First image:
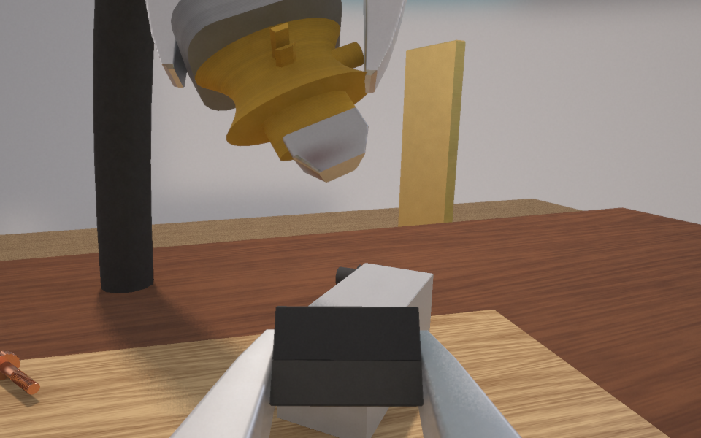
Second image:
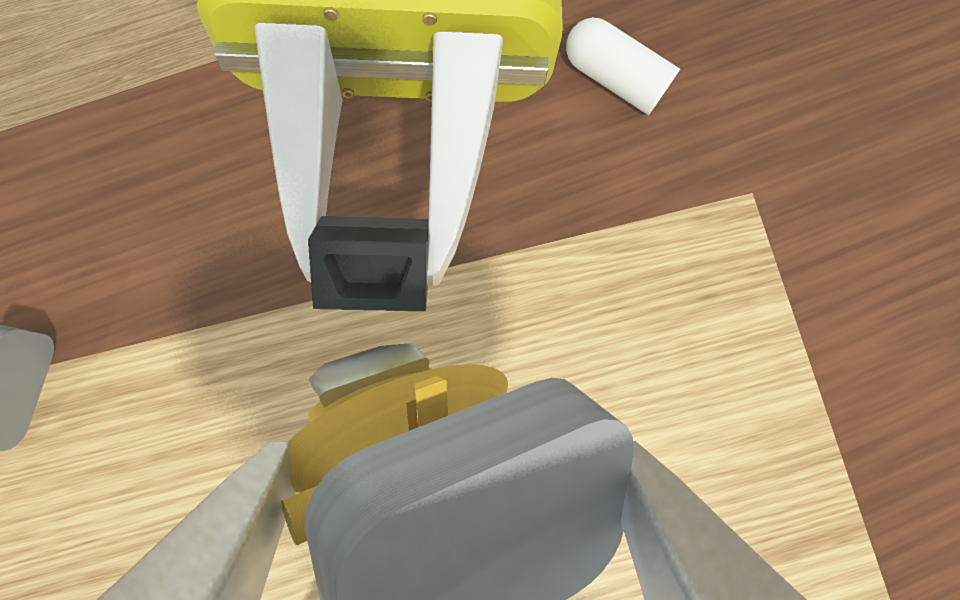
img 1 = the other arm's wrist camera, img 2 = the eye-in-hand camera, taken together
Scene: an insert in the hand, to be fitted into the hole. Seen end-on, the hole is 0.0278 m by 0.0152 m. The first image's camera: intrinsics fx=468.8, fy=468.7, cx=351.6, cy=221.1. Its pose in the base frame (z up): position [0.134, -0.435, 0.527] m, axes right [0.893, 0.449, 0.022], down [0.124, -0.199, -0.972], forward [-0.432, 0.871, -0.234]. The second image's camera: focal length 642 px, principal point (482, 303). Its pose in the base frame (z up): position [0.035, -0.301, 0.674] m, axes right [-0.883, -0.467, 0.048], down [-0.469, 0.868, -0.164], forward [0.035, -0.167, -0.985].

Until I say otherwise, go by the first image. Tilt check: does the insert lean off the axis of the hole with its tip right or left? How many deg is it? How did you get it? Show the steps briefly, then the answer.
Tip at (341, 169)
50 mm back along its center line: (276, 62)
If it were straight, that would be at (343, 49)
The difference has a component of 66.6 px left
At about 2.73 px/mm, that's 66.6 / 2.73 = 24.4 mm
Its tail end leans asin(24.4 / 50) = 29° that way, so its tip points right
Answer: Right, 29°
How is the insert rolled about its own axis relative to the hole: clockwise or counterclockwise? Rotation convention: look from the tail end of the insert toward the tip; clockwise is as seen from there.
Counterclockwise
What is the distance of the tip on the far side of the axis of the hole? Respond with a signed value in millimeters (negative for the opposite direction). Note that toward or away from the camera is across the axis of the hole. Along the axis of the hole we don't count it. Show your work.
The first image: tip at (341, 169), hole at (347, 314)
The second image: tip at (355, 369), hole at (368, 277)
Let g be the gap along the axis, d the offset away from the first image's camera, and s the offset to the right in the first image
s ≈ -2.1 mm
In the first image it looks 46.9 mm out along the axis: 0.98 g - 0.18 d = 46.9
In the second image it looks 23.6 mm out along the axis: 0.42 g + 0.87 d + 0.26 s = 23.6
Solving: g = 48.6 mm, d = 4.3 mm
Answer: +4.3
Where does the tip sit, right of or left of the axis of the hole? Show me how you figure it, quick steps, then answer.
Tip at (341, 169), hole at (347, 314)
Gap along the axis ≈ 48.5 mm
Pushed straight in, it lands at (339, 317)
Its miss has a component of 7.3 px left
Scale that way ≈ 3.49 px/mm
Offset = 7.3 / 3.49 = 2.1 mm
Answer: Left
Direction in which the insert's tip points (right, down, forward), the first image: [0.48, 0.81, -0.32]
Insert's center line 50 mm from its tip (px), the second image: (450, 489)
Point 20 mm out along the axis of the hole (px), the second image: (360, 304)
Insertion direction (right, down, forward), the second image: [-0.04, -0.44, 0.90]
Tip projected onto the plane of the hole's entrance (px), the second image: (375, 289)
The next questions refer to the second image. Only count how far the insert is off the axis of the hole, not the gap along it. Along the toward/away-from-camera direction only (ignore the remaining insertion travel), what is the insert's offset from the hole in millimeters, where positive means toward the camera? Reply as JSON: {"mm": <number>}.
{"mm": -3.7}
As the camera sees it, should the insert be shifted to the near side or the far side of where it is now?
the near side
